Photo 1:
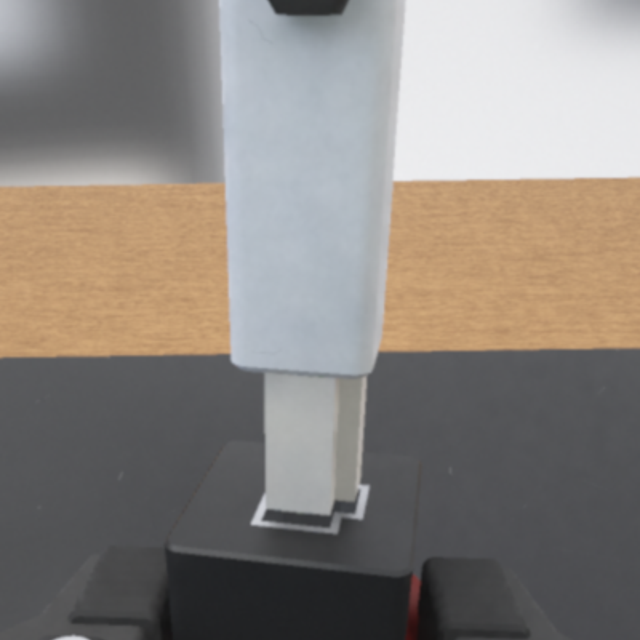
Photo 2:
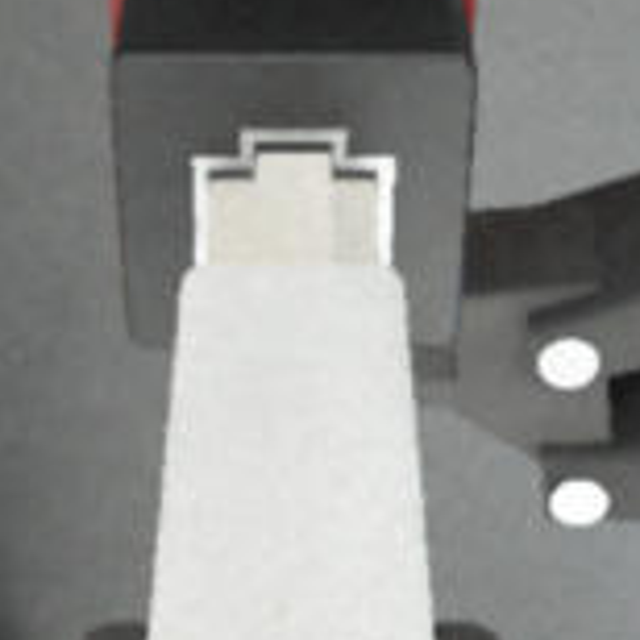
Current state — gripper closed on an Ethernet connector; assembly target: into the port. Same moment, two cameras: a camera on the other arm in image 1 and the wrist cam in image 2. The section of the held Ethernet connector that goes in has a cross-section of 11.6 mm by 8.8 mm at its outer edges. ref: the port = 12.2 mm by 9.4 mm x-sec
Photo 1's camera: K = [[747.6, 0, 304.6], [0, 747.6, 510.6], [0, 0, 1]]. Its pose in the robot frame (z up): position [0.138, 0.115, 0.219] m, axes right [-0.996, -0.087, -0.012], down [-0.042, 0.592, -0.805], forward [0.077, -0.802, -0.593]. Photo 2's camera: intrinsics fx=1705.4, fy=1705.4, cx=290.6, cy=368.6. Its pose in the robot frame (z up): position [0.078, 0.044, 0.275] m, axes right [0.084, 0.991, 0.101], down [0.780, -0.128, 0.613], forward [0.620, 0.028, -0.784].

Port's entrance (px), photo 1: [305, 496]
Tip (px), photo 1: [307, 486]
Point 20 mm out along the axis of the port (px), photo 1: [309, 314]
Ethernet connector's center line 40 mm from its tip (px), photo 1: [316, 54]
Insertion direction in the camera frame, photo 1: [-0.02, 0.86, 0.51]
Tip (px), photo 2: [293, 218]
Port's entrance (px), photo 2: [293, 212]
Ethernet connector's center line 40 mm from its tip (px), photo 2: [291, 628]
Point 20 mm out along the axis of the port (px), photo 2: [293, 383]
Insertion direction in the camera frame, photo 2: [0.00, -0.61, 0.80]
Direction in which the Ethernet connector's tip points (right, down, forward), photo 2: [0.00, -0.61, 0.80]
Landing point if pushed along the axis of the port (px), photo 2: [293, 209]
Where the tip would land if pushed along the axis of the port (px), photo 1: [306, 496]
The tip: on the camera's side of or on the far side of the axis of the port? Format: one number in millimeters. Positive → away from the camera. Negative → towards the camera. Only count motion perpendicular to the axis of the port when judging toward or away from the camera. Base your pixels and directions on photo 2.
-0.2
